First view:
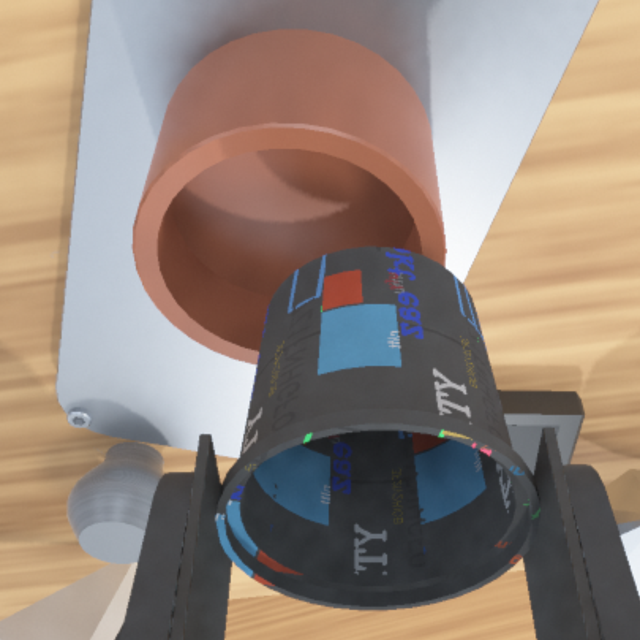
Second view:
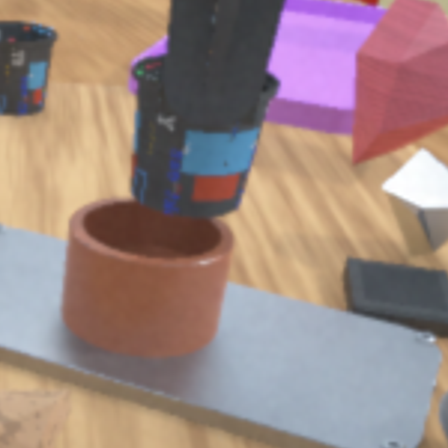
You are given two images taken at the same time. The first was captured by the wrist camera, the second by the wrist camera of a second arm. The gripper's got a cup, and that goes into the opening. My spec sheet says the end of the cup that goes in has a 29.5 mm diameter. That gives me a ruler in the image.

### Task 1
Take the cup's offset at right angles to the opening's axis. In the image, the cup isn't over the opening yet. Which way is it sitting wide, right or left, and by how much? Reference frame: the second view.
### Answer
Right, 7.3 mm

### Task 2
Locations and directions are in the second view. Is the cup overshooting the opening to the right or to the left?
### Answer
right

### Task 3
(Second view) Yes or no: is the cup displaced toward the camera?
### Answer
No

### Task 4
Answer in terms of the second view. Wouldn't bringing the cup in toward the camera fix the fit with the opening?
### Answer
Yes

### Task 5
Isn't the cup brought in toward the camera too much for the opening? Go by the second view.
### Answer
No
